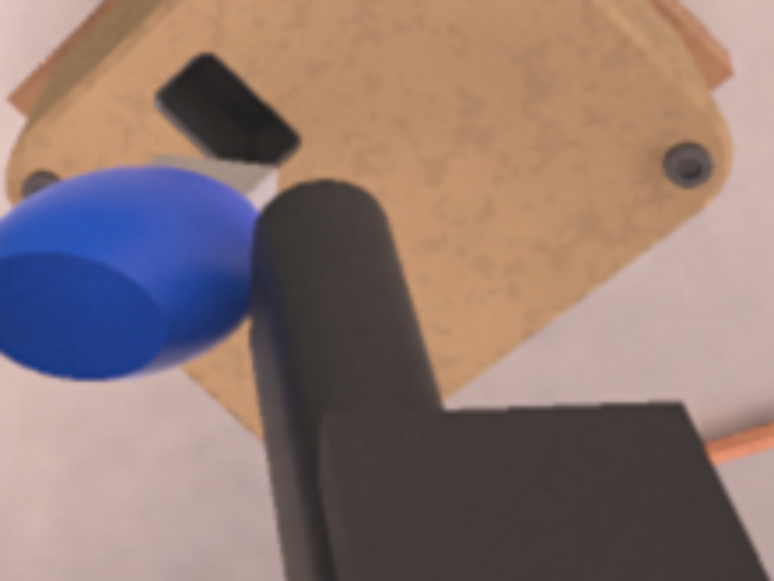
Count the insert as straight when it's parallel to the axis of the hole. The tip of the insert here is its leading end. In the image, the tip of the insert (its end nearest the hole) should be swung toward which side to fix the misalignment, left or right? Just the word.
left

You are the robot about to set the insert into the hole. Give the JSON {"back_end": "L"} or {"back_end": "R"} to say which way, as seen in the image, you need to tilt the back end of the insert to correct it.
{"back_end": "R"}

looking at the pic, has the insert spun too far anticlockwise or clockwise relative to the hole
anticlockwise

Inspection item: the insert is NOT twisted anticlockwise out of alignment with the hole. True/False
False

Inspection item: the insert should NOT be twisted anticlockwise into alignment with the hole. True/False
True

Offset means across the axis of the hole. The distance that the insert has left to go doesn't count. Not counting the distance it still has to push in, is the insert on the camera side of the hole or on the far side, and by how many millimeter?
On the far side, 1.5 mm.

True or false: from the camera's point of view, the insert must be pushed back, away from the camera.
False

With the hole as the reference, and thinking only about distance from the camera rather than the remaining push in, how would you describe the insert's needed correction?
Closer to the camera

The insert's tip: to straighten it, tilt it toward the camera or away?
Toward, by 9.3°.

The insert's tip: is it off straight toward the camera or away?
Away, by 9.3°.

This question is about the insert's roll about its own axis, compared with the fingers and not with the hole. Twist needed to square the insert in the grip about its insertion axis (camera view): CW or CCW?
CCW

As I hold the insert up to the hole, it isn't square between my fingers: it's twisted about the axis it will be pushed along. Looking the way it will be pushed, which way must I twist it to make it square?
Counterclockwise
